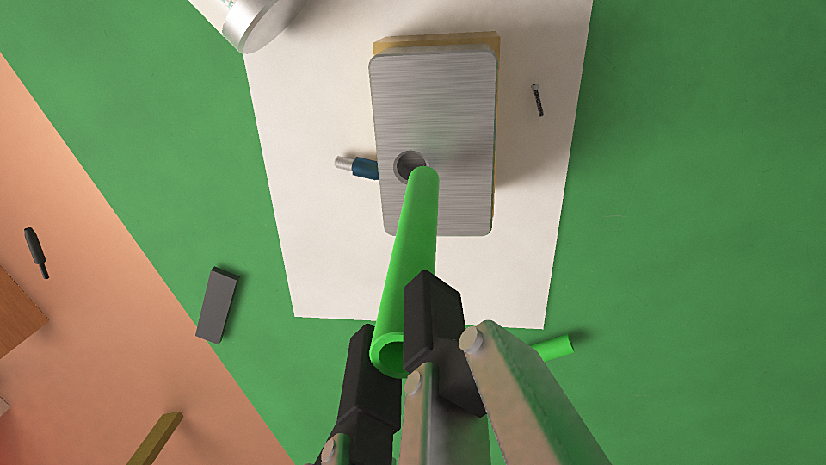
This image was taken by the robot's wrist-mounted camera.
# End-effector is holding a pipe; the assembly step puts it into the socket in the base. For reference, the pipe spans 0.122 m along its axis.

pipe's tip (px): (423, 180)
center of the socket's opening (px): (411, 168)
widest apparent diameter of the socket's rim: 30 px
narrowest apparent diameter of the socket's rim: 28 px
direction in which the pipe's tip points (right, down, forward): [0.07, -0.46, 0.88]
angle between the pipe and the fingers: 6°
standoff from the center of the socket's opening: 15.8 mm
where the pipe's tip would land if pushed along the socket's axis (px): (426, 169)
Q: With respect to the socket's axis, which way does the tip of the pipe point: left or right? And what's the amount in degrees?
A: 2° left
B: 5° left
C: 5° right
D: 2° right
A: A
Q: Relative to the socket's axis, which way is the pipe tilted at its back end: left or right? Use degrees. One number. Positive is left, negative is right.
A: -2
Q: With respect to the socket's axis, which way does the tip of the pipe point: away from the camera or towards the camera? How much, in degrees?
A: away, 1°
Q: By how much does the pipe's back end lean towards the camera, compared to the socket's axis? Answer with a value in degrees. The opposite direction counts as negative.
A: 1
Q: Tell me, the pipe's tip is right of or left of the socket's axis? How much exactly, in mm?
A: right, 8.0 mm
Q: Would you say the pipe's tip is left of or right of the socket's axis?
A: right
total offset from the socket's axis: 8.1 mm
